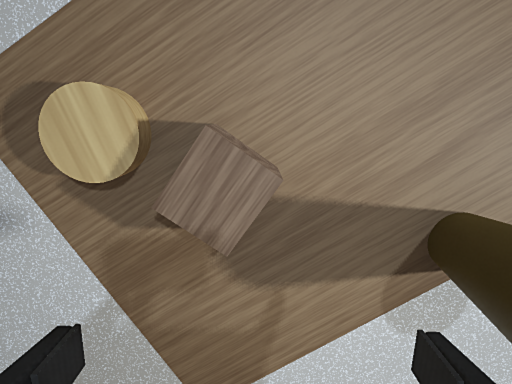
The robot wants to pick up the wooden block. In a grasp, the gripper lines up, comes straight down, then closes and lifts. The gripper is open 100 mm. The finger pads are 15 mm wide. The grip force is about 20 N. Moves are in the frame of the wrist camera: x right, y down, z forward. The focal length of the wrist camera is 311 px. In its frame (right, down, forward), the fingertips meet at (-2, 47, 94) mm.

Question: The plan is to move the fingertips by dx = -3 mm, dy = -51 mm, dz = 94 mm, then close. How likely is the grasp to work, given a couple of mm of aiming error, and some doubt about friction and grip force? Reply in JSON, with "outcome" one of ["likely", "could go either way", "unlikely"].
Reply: {"outcome": "could go either way"}

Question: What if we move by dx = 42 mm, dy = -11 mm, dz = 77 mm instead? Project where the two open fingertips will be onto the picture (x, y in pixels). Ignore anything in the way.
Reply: (238, 256) and (419, 259)

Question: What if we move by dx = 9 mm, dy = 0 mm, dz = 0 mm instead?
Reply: (113, 344) and (442, 349)
